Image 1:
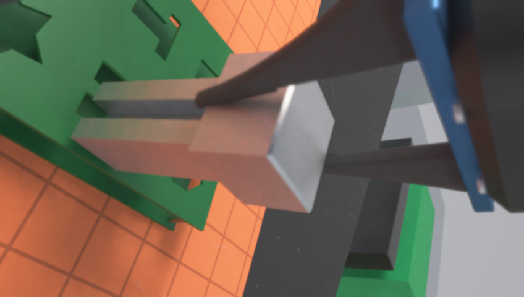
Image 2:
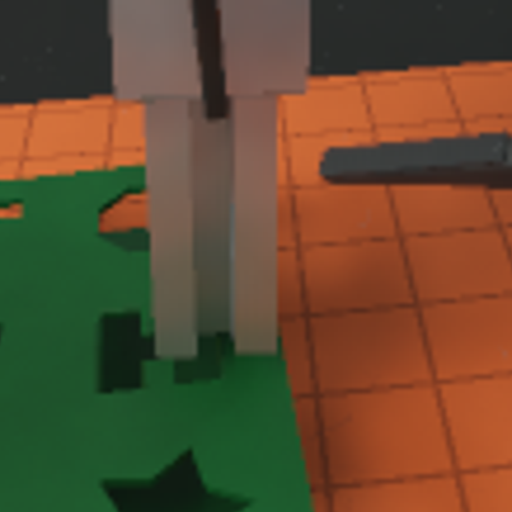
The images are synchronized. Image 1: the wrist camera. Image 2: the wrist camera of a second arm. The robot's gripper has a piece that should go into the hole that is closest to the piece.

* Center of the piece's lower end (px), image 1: [109, 127]
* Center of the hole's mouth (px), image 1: [115, 105]
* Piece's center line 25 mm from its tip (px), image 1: [152, 129]
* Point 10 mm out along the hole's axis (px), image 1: [130, 101]
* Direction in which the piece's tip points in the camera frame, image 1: [-0.87, -0.05, 0.48]
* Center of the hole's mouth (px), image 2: [158, 343]
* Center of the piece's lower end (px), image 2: [212, 322]
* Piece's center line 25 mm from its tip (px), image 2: [209, 230]
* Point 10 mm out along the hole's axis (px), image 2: [152, 312]
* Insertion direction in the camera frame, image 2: [0.06, 0.86, 0.51]
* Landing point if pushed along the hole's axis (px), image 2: [214, 338]
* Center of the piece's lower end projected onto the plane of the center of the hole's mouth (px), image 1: [102, 129]

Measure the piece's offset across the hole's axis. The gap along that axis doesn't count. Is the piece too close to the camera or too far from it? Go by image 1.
Too close

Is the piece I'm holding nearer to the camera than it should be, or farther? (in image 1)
It's nearer than it should be.

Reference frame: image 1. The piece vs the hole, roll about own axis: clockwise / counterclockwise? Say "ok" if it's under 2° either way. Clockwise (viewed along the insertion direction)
ok

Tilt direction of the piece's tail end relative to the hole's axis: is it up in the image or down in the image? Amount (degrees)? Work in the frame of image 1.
10° down

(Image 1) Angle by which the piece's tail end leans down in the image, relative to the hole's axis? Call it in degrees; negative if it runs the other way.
10

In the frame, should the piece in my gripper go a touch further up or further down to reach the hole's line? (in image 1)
up

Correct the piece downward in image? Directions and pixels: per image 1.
No

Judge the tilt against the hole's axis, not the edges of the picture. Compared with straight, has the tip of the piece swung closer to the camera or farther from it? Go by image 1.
closer

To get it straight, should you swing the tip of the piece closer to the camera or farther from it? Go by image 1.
farther

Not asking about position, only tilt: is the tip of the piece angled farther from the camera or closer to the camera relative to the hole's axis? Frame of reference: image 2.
Closer

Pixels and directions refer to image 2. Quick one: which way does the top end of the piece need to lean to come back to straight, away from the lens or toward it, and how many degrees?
Toward the lens, 8°
